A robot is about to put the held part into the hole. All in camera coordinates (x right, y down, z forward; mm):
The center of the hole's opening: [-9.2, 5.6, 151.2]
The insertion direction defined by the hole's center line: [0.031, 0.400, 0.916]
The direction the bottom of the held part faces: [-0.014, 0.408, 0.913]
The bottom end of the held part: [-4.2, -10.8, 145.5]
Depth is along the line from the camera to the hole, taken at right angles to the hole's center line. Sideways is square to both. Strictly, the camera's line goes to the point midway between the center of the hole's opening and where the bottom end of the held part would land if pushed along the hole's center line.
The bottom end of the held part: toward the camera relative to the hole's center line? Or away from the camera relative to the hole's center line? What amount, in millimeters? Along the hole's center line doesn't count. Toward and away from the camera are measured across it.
away, 12 mm

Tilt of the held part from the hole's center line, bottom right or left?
left

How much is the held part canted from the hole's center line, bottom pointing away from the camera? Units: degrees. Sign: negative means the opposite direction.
0

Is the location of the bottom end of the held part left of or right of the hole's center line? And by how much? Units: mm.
right, 8 mm
